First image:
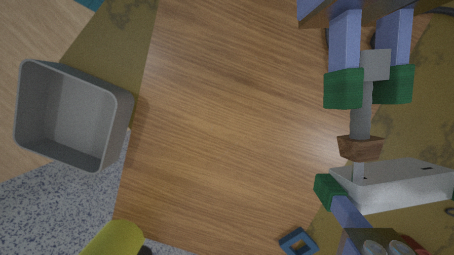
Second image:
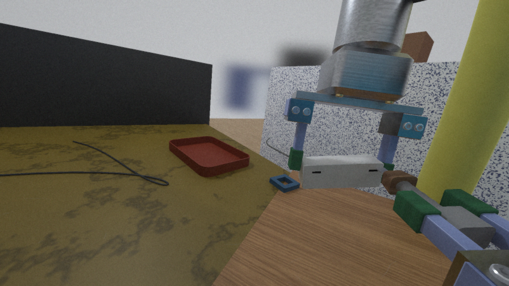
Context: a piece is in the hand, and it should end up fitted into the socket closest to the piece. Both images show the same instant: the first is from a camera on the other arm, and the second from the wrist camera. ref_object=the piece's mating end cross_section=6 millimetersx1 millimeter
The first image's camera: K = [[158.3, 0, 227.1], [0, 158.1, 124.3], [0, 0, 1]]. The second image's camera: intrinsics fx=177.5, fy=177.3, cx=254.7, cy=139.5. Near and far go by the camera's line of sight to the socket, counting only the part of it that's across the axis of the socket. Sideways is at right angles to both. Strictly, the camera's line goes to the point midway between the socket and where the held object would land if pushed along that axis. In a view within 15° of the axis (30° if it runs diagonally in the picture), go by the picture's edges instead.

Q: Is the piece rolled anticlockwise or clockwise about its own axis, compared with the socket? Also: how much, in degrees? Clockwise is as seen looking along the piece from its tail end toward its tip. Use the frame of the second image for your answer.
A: Hard to tell from this view: somewhere between 9° clockwise and 19° anticlockwise. A closer look or another angle would help.
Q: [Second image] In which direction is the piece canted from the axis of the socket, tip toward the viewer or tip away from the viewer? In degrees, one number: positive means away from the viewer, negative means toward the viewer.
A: -1
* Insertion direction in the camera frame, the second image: [0.04, -0.32, 0.95]
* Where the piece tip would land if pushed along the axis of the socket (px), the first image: (357,181)
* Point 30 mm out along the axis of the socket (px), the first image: (365,122)
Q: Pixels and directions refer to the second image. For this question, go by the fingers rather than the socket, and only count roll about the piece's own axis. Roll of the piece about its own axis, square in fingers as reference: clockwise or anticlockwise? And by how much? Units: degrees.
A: Unclear from this view: probably between 25° clockwise and 4° anticlockwise. A closer look or another angle would help.
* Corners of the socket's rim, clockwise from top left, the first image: (353,178), (364,177), (367,178), (356,180)
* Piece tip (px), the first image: (357,181)
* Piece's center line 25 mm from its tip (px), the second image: (405,187)
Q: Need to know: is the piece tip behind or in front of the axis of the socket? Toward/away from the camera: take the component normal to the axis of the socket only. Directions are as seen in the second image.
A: Behind
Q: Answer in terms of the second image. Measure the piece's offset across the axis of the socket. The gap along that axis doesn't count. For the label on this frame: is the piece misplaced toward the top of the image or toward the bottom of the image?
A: Top
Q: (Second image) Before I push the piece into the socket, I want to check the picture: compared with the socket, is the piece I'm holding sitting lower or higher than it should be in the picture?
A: higher
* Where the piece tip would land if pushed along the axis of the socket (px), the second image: (379,167)
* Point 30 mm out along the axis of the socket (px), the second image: (403,194)
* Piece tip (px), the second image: (379,168)
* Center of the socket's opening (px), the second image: (373,170)
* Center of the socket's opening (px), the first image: (360,178)
